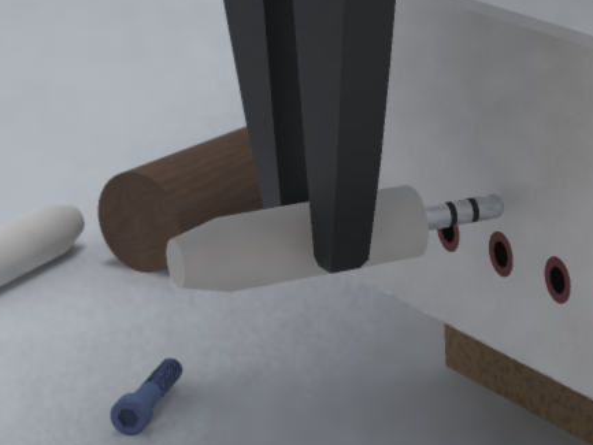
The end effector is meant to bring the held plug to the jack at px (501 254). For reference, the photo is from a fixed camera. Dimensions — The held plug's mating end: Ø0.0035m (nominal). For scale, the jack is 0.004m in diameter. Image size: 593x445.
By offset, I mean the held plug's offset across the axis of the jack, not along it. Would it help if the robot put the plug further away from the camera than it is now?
Yes
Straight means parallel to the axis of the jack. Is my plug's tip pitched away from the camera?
No.
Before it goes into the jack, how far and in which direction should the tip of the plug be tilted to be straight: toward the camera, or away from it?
2.9° away from the camera
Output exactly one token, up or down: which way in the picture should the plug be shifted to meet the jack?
down
